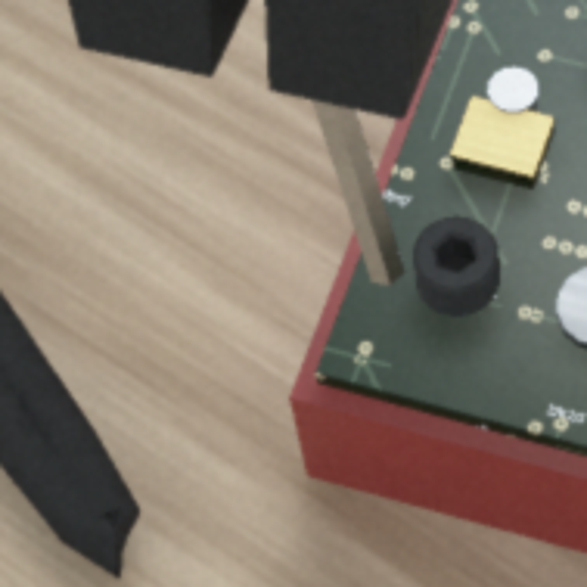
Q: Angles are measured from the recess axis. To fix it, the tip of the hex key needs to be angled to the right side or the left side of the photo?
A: It needs to be angled to the left side.

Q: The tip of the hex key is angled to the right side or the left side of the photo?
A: It is angled to the right side.

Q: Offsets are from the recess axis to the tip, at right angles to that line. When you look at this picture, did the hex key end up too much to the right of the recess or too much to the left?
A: left

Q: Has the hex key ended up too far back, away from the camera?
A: No

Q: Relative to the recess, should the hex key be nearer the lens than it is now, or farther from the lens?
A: Farther

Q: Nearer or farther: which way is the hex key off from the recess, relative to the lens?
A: Nearer

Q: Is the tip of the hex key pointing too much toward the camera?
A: Yes

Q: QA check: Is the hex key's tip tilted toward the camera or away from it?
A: The tip is tilted 2° toward the camera.
